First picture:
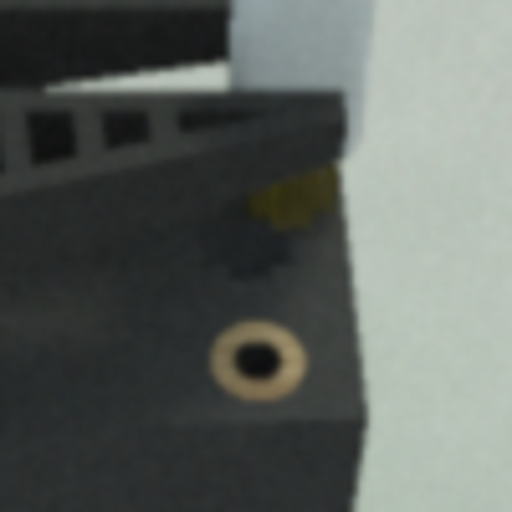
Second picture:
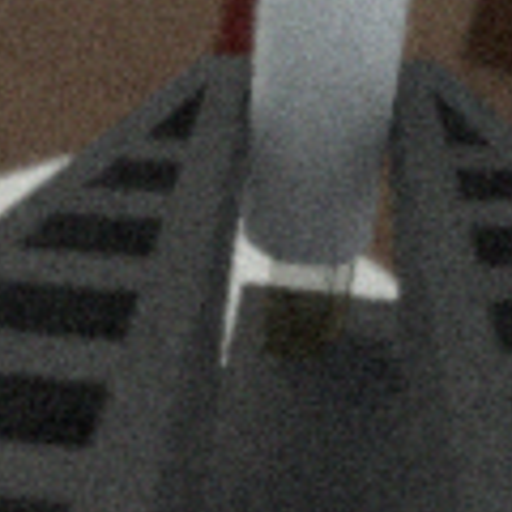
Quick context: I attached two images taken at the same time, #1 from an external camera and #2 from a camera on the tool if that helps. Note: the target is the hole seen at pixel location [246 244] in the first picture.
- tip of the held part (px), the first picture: (288,195)
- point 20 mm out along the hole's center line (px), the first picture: (256,155)
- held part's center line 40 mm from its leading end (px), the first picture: (303,12)
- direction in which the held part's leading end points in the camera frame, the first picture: [0.00, 0.56, 0.83]
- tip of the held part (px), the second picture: (293,326)
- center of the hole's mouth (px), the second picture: (357,371)
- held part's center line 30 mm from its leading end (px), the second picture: (321,91)
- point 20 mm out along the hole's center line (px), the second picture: (383,218)
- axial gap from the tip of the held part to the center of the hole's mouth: 0.3 mm
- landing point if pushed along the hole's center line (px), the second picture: (293,327)
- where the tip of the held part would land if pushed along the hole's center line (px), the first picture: (287,196)
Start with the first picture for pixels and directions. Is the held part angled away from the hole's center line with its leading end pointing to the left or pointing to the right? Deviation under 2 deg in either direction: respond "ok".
ok
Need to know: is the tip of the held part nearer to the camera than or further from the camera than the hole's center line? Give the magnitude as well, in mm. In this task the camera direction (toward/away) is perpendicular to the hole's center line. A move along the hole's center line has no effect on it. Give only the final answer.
further, 8.3 mm
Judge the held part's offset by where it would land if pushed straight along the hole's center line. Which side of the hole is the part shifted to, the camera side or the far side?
The far side, 8.3 mm.
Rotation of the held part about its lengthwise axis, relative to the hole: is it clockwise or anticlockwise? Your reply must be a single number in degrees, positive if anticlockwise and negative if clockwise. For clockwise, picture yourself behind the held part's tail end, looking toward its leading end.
+3
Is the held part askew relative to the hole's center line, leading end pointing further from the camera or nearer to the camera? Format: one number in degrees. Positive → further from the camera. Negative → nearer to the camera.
0
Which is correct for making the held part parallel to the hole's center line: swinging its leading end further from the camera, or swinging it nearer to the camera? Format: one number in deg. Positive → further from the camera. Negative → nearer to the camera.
0
